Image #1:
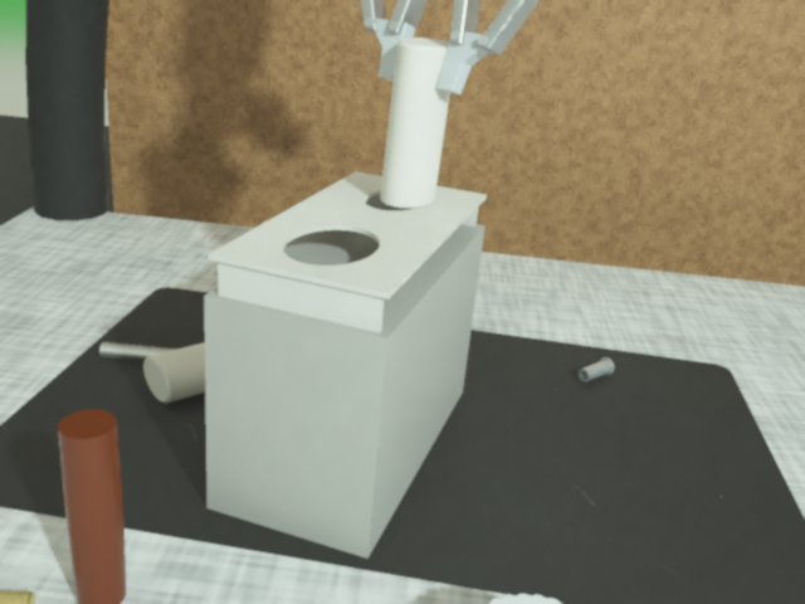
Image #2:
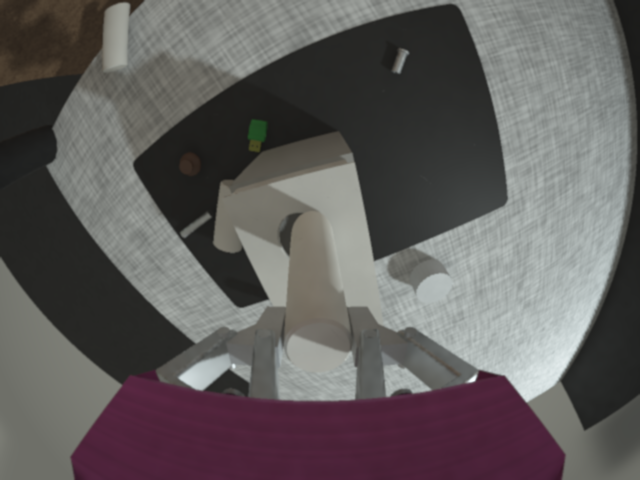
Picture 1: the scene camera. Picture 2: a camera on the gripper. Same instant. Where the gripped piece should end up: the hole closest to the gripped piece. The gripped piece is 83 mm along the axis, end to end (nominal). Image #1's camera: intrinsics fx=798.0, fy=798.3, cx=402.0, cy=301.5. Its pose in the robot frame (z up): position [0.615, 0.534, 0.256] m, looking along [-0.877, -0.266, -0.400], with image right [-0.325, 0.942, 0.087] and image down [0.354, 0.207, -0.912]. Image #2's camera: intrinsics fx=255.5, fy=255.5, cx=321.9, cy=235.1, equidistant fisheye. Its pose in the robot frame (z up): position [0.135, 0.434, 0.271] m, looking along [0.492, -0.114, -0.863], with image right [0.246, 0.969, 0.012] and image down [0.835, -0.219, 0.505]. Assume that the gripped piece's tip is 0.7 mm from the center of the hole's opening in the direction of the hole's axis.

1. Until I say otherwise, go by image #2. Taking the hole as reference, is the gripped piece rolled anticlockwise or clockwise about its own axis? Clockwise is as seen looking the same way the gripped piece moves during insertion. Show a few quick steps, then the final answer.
Across its tip, its midline runs from (293, 237) to (330, 236)
Matched to the hole, that would run from (294, 241) to (330, 232)
So it's rolled about 15° clockwise
=> clockwise

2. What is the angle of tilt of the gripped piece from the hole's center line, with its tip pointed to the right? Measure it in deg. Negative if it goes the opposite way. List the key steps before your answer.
Tip at (312, 236)
50 mm back along its center line: (315, 292)
If it were straight, that would be at (310, 291)
The difference has a component of 5.2 px to the right
At about 2.15 px/mm, that's 5.2 / 2.15 = 2.4 mm
Its back end leans asin(2.4 / 50) = 3° that way, so its tip points to the left
=> -3

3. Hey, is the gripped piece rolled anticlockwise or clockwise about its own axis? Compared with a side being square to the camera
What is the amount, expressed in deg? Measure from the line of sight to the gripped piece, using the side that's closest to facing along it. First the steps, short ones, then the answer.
Across its tip, its midline runs from (293, 237) to (330, 236)
Square to the camera, that would run from (293, 237) to (330, 235)
So it's rolled about 2° clockwise
=> clockwise, 2 degrees

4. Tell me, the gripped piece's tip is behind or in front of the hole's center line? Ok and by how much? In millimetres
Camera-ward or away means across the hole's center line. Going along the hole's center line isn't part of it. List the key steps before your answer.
Image #2: tip at (312, 236), hole at (302, 241)
Image #1: tip at (407, 199), hole at (393, 199)
Let g be the gap along the axis, d the offset away from image #2's camera, and s the offset to the right in image #2
s ≈ 5.7 mm
In image #2 it looks -3.8 mm out along the axis: 0.53 g + 0.85 d - 0.03 s = -3.8
In image #1 it looks 0.8 mm out along the axis: 0.96 g - 0.22 d - 0.17 s = 0.8
Solving: g = 0.8 mm, d = -4.7 mm
=> in front, 4.7 mm
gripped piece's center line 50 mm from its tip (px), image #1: (419, 108)
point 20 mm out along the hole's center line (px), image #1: (396, 163)
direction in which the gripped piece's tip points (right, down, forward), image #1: [-0.12, 0.89, 0.43]
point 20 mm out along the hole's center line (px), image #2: (301, 260)
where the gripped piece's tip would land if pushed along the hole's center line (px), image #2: (312, 236)
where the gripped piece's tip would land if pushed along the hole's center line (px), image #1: (407, 200)

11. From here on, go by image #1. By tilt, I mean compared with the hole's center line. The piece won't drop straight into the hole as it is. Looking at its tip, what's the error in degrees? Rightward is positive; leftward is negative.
-2°

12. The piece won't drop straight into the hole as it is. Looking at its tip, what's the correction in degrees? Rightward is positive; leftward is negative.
+2°
